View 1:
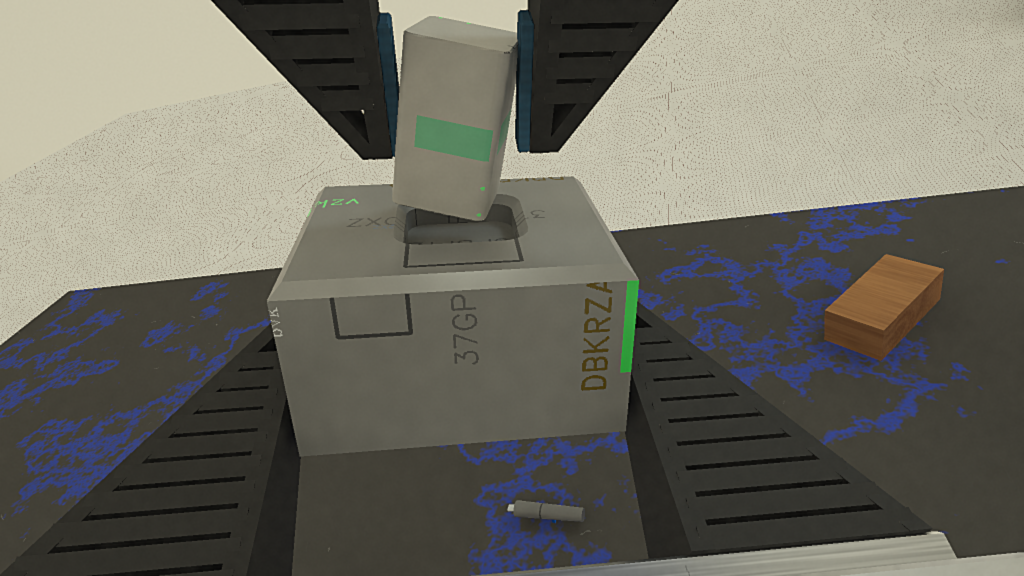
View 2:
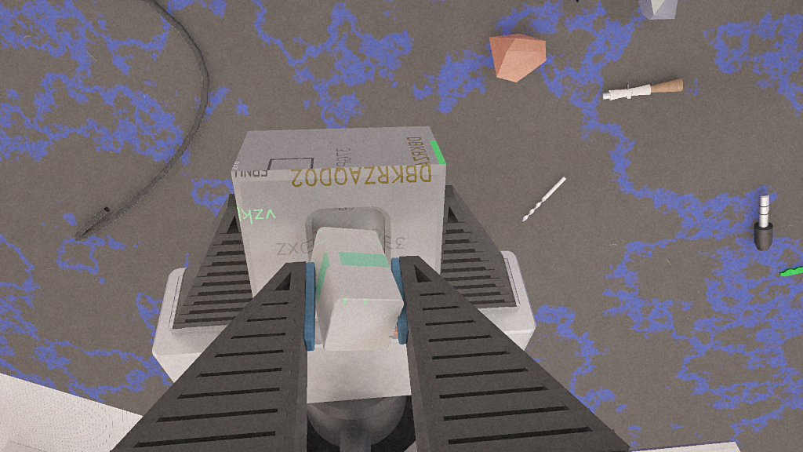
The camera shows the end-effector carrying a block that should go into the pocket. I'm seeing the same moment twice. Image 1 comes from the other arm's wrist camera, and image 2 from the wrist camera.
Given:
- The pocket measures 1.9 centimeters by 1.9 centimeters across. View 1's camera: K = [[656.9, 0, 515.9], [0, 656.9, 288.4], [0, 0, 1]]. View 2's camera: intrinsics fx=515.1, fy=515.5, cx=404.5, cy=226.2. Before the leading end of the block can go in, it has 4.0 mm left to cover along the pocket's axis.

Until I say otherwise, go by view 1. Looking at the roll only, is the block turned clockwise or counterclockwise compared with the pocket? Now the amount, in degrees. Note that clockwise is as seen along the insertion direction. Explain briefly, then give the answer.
Across its tip, its midline runs from x=403, y=185 to x=492, y=204
Matched to the pocket, that would run from x=401, y=189 to x=493, y=199
So it's rolled about 14° clockwise
=> clockwise, 14°

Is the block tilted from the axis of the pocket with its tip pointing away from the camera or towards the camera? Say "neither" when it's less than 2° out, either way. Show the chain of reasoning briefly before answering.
If it were straight, the block would be seen about 70° from end-on
It's seen about 66° from end-on
Its tail end leans 70 - 66 = 4° towards the camera, so its tip points away from the camera
=> away

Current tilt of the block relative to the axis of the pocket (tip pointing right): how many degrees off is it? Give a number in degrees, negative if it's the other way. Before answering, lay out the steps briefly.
Tip at x=447, y=194
20 mm back along its center line: x=461, y=75
If it were straight, that would be at x=440, y=71
The difference has a component of 21.1 px right
At about 6.55 px/mm, that's 21.1 / 6.55 = 3.2 mm
Its tail end leans asin(3.2 / 20) = 9° that way, so its tip points left
=> -9

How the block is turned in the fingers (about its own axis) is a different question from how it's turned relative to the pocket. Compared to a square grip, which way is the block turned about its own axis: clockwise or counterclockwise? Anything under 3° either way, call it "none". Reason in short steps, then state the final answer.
Across its tip, its midline runs from x=403, y=185 to x=492, y=204
Square in the fingers, that would run from x=401, y=190 to x=493, y=199
So it's rolled about 15° clockwise
=> clockwise
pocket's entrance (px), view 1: x=460, y=216
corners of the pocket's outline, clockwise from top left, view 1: x=406, y=200, x=510, y=195, x=521, y=236, x=401, y=242
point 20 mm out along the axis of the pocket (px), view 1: x=454, y=97
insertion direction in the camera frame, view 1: [0.01, 0.88, 0.47]
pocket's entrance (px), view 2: x=349, y=244
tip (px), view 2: x=342, y=252
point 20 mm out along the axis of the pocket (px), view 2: x=351, y=290
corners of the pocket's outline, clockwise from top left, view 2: x=309, y=214, x=385, y=211, x=385, y=271, x=315, y=275
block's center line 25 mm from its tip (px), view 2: x=362, y=322
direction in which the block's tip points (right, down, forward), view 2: [-0.27, -0.57, 0.78]
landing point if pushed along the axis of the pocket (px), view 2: x=342, y=244
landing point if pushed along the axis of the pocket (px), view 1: x=449, y=217
